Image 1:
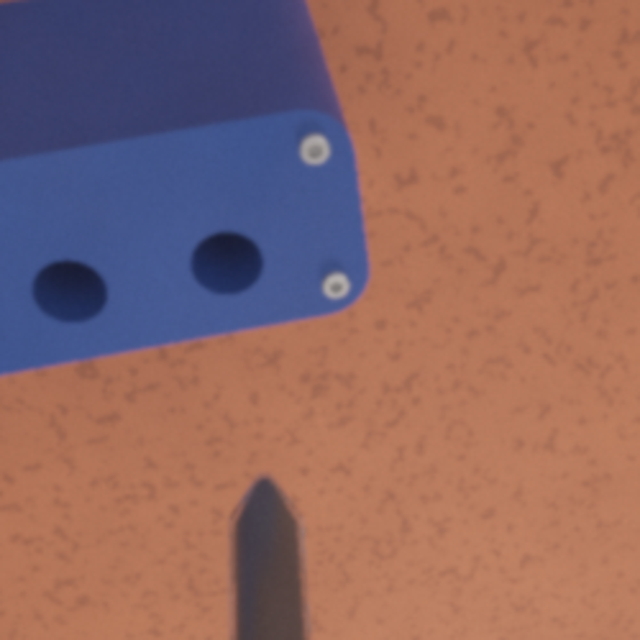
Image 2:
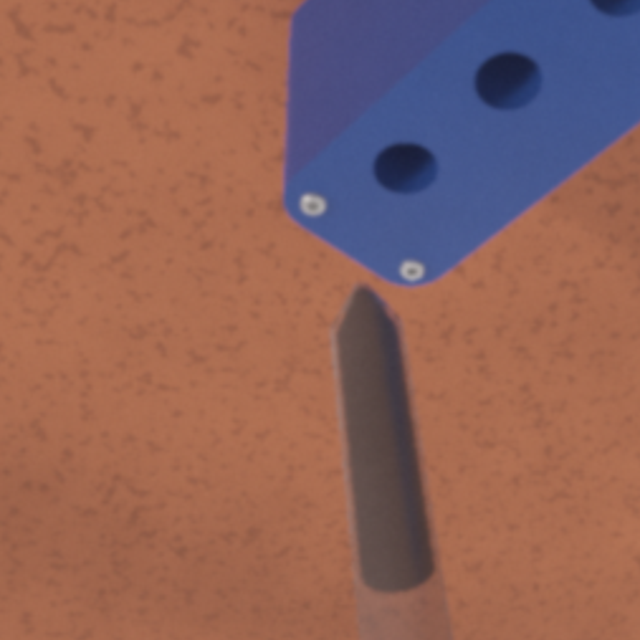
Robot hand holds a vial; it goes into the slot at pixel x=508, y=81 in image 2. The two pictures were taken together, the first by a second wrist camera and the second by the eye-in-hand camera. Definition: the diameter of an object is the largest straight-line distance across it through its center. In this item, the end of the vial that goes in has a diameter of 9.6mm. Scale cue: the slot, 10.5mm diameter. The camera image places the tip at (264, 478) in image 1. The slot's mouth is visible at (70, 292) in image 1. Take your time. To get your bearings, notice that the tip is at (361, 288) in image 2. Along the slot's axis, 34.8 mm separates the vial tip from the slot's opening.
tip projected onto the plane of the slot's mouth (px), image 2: (358, 130)
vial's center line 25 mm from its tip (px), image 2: (379, 423)
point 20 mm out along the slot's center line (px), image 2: (521, 165)
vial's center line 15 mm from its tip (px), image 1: (267, 560)
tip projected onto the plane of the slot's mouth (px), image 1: (237, 323)
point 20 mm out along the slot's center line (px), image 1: (72, 378)
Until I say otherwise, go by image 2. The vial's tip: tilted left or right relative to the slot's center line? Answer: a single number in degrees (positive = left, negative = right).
4
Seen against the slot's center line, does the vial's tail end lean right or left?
right
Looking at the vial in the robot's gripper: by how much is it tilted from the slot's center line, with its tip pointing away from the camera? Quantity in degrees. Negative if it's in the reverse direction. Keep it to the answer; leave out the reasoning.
3
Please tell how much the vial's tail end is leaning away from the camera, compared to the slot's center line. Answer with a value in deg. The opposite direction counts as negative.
-3
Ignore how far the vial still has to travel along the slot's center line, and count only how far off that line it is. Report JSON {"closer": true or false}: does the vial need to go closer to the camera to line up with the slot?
{"closer": true}
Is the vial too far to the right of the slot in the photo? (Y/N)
N
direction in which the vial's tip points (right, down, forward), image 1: [-0.11, -0.75, 0.65]
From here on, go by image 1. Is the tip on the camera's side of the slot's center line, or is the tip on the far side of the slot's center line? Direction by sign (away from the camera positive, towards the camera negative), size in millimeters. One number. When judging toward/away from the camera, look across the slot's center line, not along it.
6.7
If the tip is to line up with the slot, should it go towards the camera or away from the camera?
towards
